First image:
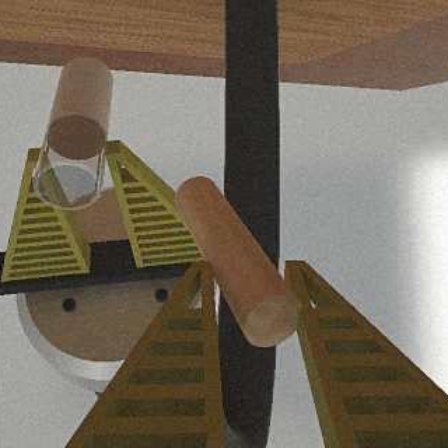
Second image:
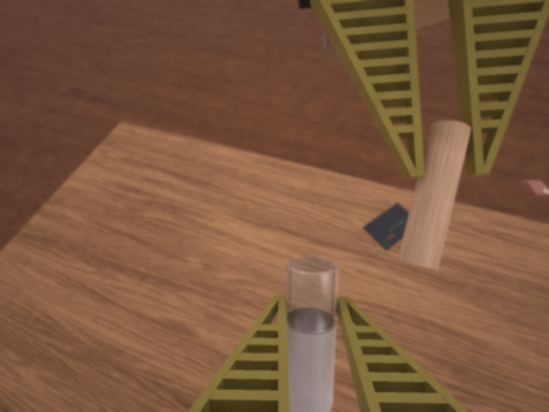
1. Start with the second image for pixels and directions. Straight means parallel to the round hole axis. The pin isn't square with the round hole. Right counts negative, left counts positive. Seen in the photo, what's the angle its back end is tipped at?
-10°
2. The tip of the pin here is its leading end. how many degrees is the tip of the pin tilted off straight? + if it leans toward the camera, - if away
+17°
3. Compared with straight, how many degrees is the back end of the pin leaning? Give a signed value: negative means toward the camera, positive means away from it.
+17°
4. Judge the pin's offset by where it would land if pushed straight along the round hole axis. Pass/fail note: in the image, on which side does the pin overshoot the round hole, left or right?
Right
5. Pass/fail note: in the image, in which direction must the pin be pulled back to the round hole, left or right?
Left
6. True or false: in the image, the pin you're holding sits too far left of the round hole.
False
